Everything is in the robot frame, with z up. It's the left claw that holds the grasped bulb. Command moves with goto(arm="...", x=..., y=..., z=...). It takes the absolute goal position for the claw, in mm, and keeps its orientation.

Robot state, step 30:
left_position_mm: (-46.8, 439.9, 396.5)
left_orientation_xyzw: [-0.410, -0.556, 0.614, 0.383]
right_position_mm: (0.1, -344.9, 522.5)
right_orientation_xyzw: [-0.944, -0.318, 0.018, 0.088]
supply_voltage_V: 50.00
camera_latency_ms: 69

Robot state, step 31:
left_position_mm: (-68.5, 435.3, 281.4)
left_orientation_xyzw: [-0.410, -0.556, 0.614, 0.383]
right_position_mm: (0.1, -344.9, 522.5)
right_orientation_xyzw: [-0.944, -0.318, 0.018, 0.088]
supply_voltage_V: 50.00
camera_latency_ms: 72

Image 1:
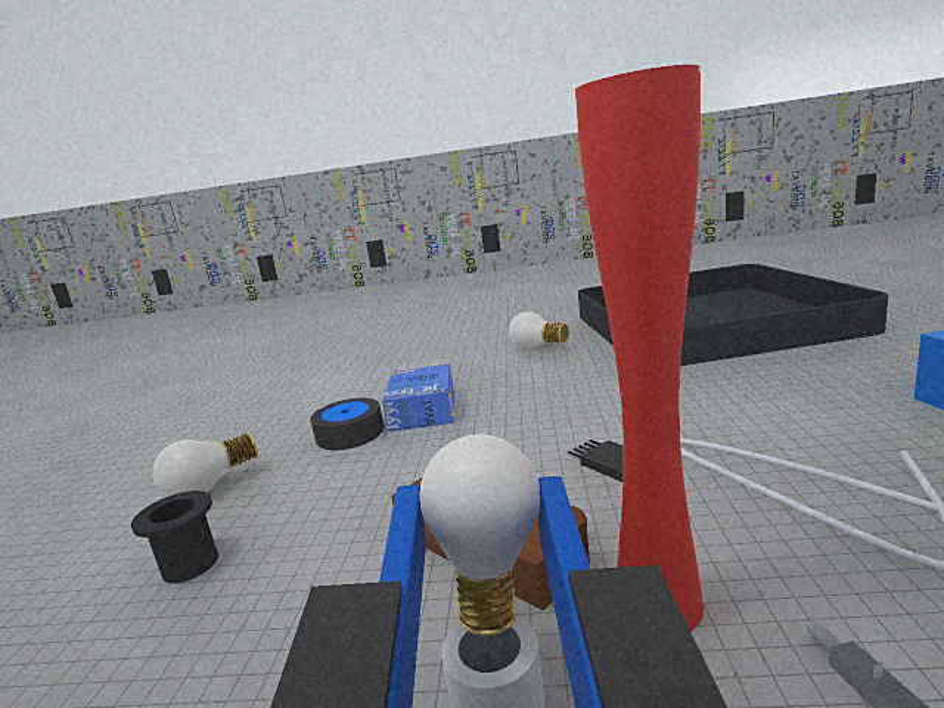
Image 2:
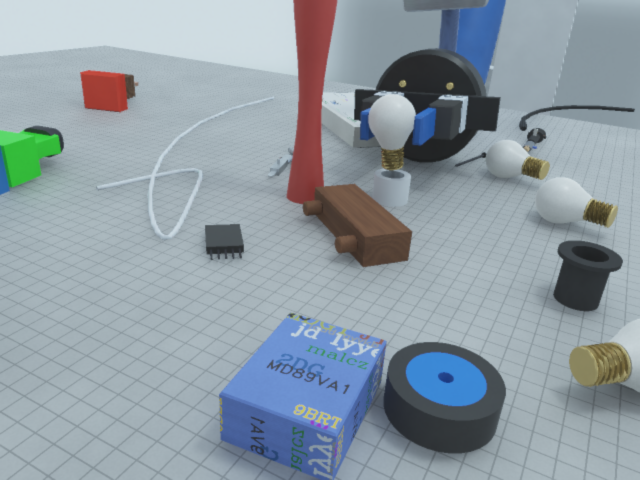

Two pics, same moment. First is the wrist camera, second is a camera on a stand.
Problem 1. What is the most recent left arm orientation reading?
[-0.410, -0.556, 0.614, 0.383]
